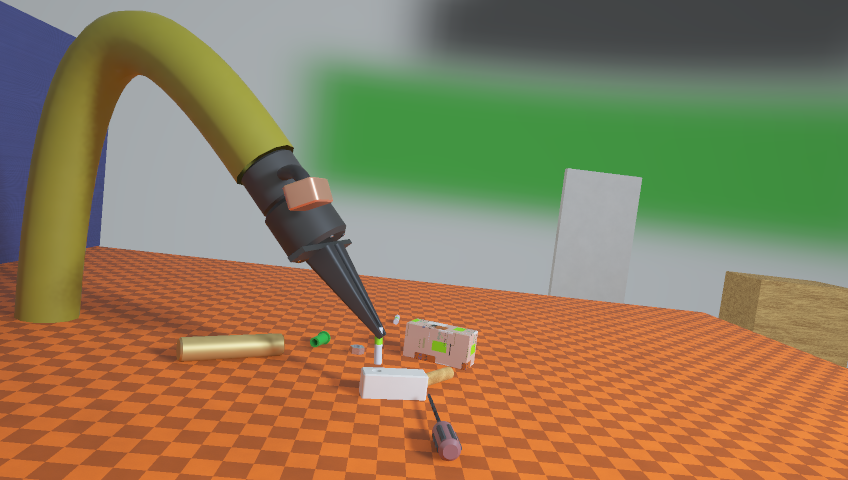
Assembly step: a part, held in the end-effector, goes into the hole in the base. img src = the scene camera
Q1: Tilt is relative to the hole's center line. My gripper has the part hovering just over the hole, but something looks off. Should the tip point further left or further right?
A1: Further left.

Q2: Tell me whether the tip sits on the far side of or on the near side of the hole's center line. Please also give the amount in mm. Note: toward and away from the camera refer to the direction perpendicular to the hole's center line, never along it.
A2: Unclear from this view: probably between 2.0 mm to the near side and 12.0 mm to the far side. I'd look again from closer, or from another side.

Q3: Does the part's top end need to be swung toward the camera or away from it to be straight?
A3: The top end needs to be swung toward the camera.

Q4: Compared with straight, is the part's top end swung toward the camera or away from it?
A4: The top end is swung away from the camera.

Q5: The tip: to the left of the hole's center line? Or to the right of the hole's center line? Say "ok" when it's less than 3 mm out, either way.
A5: ok

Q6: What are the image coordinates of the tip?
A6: (377, 364)

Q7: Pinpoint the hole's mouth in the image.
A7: (376, 370)

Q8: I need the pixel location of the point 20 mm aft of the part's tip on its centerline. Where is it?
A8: (378, 344)

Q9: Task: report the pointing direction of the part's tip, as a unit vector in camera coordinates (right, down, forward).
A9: [-0.02, 0.99, -0.10]

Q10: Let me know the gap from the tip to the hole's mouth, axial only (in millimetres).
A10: 5.8

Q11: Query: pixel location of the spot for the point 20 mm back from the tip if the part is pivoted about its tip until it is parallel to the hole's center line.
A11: (379, 345)

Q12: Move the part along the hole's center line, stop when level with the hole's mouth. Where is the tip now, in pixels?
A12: (377, 369)

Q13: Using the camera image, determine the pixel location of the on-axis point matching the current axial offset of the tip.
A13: (377, 365)
